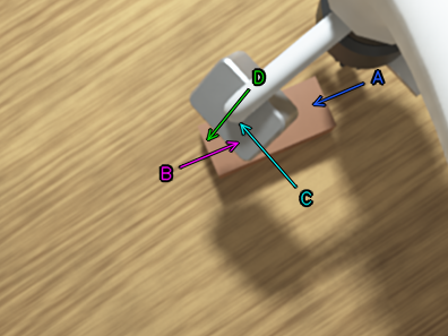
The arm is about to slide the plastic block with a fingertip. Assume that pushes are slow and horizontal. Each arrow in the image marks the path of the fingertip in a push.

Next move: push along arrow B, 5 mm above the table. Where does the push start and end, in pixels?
From (180, 167) to (237, 143)

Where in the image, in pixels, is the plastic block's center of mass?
(266, 128)

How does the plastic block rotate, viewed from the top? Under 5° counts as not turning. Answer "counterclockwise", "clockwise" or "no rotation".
no rotation
